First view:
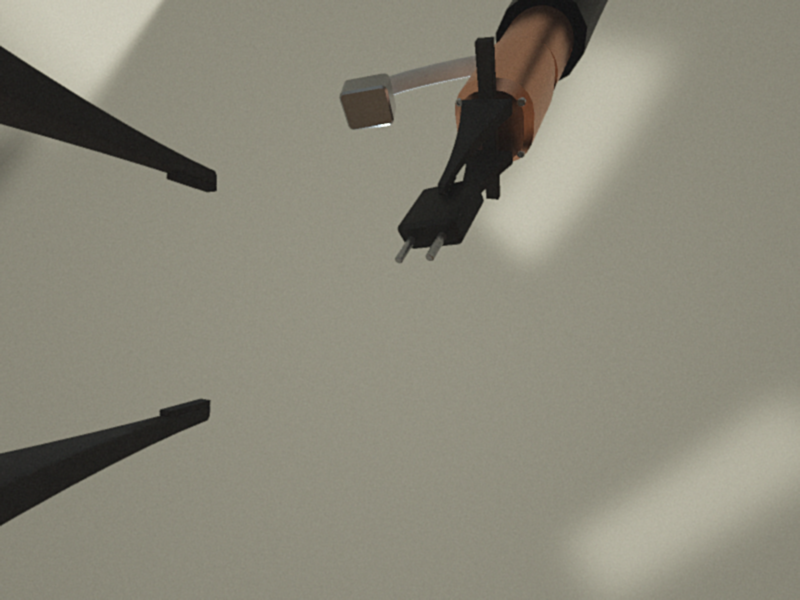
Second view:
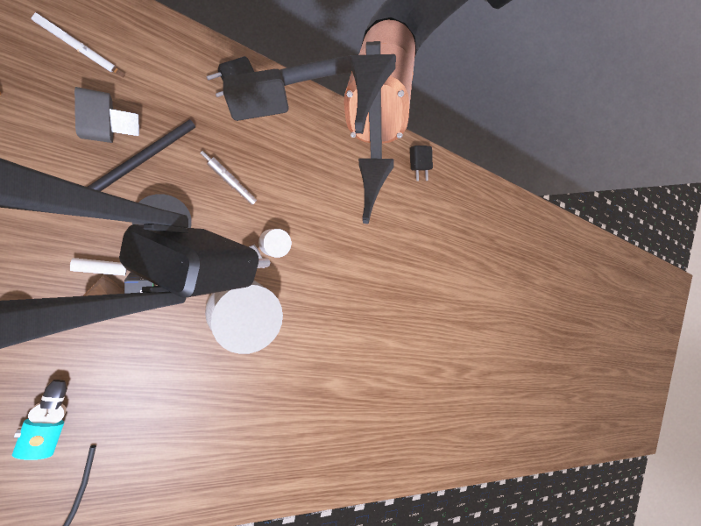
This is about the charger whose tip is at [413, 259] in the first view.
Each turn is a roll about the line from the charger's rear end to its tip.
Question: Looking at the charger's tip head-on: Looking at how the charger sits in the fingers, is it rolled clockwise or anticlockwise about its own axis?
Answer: anticlockwise
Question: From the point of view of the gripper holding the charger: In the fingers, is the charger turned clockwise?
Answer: yes
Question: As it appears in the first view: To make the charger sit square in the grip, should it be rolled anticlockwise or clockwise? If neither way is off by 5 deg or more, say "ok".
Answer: clockwise
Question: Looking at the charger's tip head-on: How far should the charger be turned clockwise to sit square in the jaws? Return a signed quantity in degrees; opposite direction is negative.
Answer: 18.0
